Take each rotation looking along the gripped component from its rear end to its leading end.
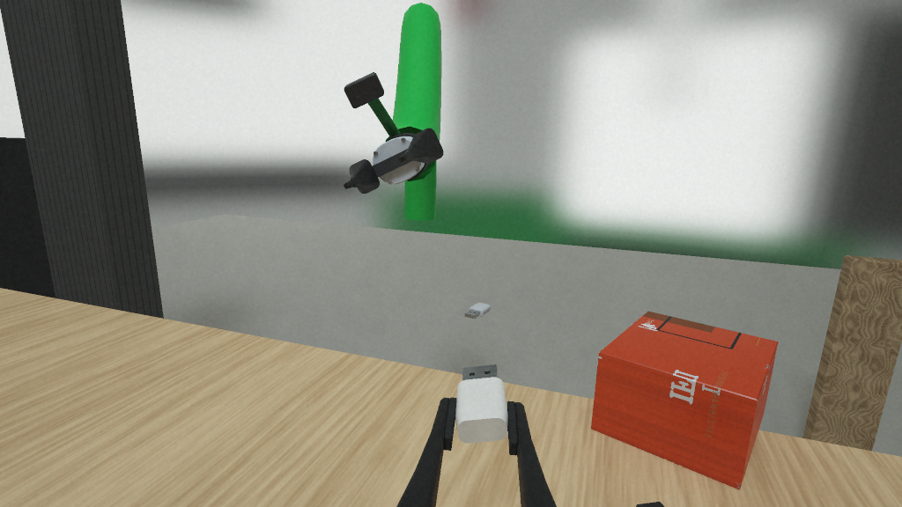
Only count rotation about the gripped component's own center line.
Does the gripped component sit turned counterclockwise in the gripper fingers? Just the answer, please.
Yes

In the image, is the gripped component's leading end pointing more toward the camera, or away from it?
Away

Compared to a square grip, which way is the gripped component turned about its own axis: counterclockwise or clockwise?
Counterclockwise
